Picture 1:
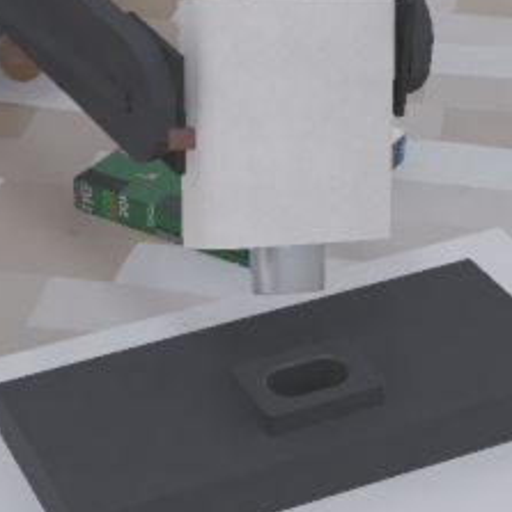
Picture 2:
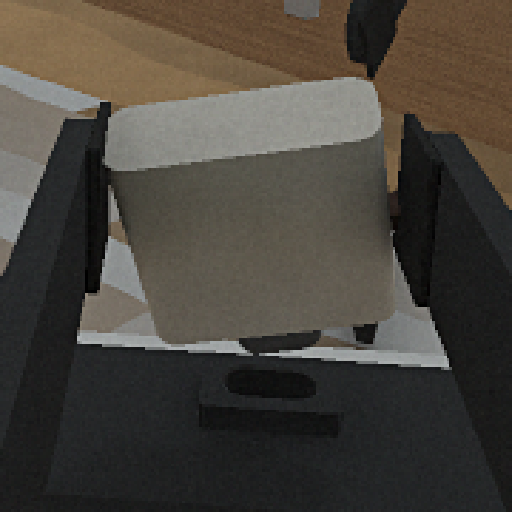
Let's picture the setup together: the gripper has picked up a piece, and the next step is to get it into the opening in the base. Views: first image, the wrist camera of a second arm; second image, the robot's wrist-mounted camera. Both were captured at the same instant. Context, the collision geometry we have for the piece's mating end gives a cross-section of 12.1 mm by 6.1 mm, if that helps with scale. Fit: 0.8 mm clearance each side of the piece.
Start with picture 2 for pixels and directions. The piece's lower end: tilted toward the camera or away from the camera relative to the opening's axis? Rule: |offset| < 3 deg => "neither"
Away
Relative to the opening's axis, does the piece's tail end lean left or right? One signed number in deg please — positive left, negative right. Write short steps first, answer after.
Lower end at (280, 334)
30 mm back along its center line: (251, 189)
If it were straight, that would be at (292, 133)
The difference has a component of 36.3 px left
At about 7.87 px/mm, that's 36.3 / 7.87 = 4.6 mm
Its tail end leans asin(4.6 / 30) = 9° that way, so its lower end points right
Final answer: 9
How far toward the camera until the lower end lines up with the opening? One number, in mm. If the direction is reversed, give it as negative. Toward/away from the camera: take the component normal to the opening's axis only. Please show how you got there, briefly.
Picture 2: lower end at (280, 334), opening at (270, 381)
Picture 1: lower end at (288, 292), opening at (307, 375)
Let g be the gap along the axis, d the offset away from picture 2's camera, and s the offset to the right in picture 2
s ≈ 1.0 mm
In picture 2 it looks 6.5 mm out along the axis: 0.85 g + 0.53 d = 6.5
In picture 1 it looks 12.5 mm out along the axis: 0.82 g - 0.52 d - 0.26 s = 12.5
Solving: g = 11.6 mm, d = -6.3 mm
Final answer: -6.3
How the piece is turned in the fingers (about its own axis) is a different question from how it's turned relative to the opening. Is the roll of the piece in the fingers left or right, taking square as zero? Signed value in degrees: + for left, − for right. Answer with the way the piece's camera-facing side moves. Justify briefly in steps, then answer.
Across its lower end, its midline runs from (239, 338) to (320, 329)
Square in the fingers, that would run from (239, 337) to (320, 331)
So it's rolled about 2° right
Final answer: -2
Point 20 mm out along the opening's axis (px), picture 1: (313, 262)
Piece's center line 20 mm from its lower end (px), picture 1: (287, 155)
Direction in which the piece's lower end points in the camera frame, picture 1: [0.03, 0.95, 0.32]
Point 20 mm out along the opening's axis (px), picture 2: (277, 259)
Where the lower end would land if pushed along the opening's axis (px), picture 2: (275, 406)
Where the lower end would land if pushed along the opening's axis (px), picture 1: (285, 355)
